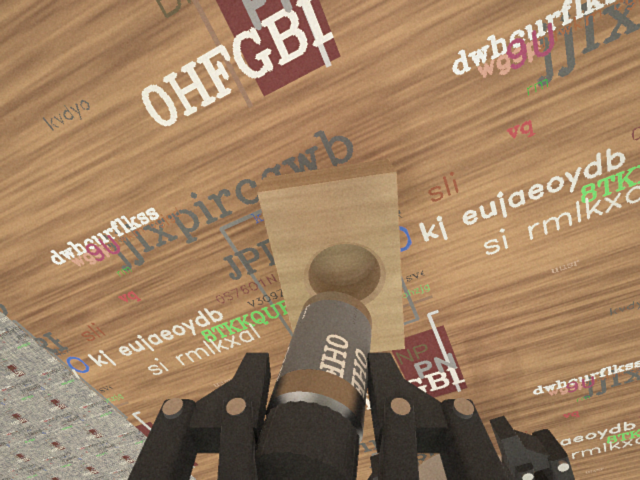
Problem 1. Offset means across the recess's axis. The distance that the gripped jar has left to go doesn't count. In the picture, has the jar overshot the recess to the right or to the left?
It has overshot to the left.
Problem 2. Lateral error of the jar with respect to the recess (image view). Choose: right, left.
Left
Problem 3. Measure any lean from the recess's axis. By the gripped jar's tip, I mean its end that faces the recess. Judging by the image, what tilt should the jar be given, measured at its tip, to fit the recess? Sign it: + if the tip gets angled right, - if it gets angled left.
-11°
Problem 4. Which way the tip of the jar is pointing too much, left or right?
It points too much to the right.
